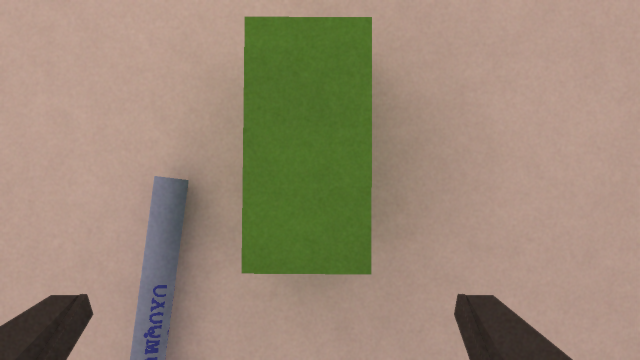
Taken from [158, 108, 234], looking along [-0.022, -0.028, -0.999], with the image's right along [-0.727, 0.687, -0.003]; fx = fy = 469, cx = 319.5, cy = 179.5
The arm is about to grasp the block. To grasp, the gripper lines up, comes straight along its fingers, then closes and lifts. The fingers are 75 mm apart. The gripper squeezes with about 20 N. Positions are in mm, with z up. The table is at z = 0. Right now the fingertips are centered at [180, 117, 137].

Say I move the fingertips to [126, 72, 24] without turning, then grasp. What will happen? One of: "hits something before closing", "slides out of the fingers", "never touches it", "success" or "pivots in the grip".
success

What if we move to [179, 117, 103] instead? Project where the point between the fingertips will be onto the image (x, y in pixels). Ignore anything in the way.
[287, 273]

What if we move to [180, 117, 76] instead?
[290, 261]
